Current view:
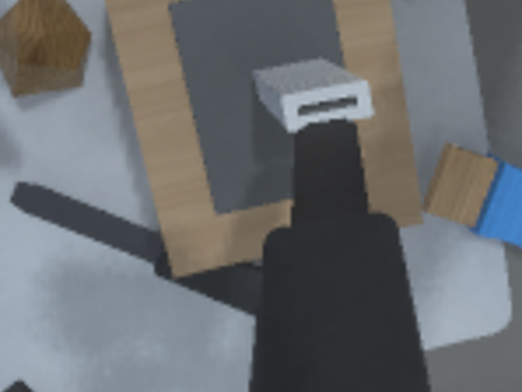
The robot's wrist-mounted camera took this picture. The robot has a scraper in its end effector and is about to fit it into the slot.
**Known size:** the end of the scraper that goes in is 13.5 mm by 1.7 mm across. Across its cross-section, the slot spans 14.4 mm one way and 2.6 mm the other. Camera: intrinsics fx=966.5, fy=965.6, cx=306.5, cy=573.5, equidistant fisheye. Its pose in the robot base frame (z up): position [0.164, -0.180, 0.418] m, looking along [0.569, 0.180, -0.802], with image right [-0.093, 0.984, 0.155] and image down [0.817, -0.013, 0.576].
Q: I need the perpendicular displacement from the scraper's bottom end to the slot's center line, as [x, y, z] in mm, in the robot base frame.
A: [-2.5, 2.2, 0.0]

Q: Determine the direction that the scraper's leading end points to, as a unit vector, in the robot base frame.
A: [-0.14, 0.14, -0.98]

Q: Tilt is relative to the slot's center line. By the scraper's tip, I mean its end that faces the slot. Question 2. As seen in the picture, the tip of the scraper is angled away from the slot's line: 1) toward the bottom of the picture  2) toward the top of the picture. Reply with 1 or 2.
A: 2

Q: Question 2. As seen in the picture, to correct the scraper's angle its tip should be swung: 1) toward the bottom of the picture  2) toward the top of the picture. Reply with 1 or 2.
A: 1

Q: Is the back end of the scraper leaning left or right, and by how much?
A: Left, 9.0°

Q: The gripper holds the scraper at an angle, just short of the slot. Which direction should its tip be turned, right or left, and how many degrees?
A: Left, 9.0 degrees

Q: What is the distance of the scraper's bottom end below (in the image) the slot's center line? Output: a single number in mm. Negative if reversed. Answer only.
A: +2.2

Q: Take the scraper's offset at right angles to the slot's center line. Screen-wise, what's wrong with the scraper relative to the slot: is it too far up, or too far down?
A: It's too far down on the screen.
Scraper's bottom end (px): (325, 122)
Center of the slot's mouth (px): (327, 106)
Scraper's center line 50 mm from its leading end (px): (329, 198)
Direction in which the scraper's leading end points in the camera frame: [0.00, -0.68, 0.73]
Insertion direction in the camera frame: [-0.15, -0.58, 0.80]
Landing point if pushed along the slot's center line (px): (317, 115)
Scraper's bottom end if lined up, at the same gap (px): (336, 112)
